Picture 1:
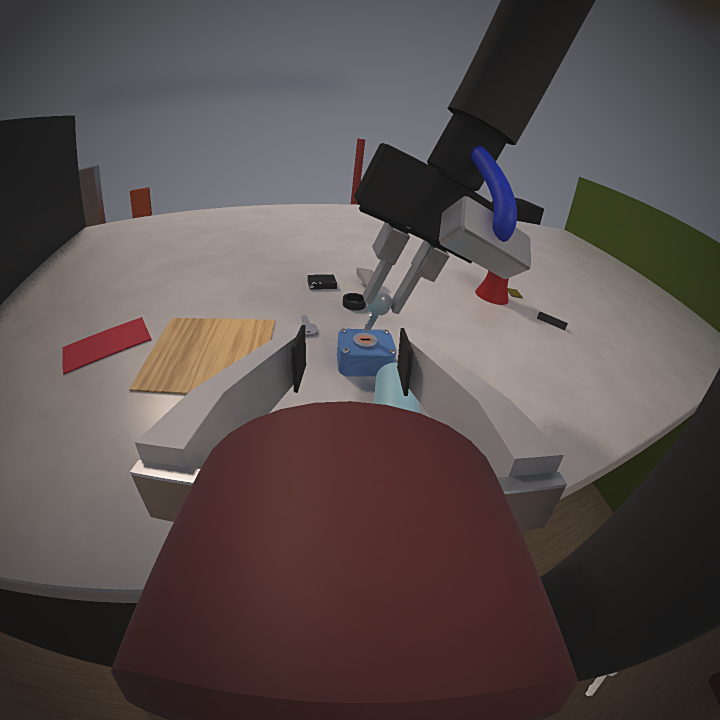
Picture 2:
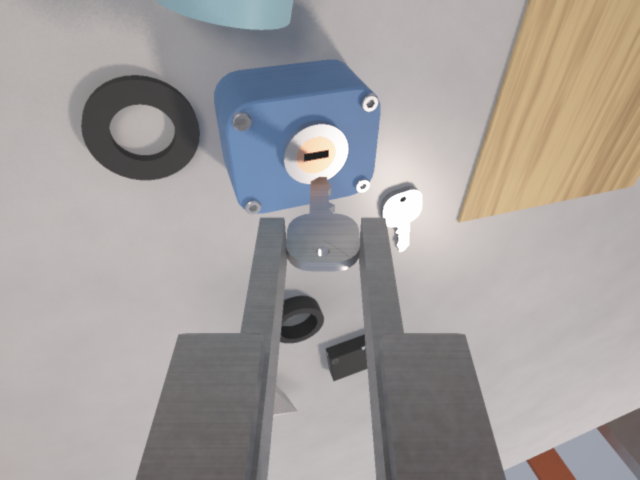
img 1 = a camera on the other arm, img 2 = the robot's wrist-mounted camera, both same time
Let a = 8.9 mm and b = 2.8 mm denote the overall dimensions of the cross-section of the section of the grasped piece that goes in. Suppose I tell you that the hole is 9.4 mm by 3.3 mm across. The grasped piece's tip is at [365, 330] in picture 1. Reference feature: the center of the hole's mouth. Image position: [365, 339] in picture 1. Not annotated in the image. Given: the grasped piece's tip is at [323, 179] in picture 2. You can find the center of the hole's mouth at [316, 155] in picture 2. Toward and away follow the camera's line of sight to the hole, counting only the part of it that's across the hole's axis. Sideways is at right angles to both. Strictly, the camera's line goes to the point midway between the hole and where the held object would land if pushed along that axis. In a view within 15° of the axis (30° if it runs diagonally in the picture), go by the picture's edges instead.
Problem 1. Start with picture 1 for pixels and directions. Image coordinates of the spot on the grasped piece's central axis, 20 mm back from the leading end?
[374, 314]
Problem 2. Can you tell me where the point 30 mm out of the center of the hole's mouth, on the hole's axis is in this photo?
[368, 312]
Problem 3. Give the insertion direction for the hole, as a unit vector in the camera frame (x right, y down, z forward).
[-0.10, 0.79, 0.60]
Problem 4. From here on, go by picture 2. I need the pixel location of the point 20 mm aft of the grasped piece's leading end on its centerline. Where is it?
[323, 215]
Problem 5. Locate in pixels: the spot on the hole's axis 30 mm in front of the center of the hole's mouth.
[347, 204]
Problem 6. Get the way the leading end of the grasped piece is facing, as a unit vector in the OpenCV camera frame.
[0.00, -0.68, 0.73]
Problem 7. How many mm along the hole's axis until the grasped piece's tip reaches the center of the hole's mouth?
6.9 mm
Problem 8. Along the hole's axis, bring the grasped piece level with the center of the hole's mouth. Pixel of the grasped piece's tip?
[317, 169]
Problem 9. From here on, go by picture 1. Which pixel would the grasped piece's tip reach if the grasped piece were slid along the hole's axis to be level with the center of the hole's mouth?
[364, 336]
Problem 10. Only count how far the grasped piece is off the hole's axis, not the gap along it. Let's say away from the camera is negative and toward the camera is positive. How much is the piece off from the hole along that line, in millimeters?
-5.6 mm
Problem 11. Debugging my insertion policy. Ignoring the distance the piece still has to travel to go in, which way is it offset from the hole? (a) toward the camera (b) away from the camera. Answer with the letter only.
b
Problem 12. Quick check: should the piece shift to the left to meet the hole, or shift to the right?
It should shift to the right.
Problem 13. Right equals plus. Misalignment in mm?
-1.4 mm
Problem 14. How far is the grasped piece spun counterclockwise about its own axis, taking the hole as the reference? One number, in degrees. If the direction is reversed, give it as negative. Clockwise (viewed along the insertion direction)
0.7
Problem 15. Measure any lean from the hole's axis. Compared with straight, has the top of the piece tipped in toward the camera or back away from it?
It has tipped 3.6 degrees back away from the camera.
